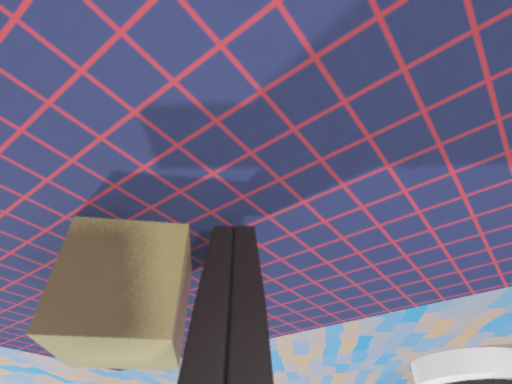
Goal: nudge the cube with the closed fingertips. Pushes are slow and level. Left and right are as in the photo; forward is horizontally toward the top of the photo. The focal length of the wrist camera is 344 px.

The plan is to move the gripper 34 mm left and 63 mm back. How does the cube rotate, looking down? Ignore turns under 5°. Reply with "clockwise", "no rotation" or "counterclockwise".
clockwise

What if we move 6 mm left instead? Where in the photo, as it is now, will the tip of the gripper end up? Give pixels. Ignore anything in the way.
(217, 232)

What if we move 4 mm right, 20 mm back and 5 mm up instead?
(247, 268)

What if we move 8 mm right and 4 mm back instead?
(255, 237)

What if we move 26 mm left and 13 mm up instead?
(157, 265)
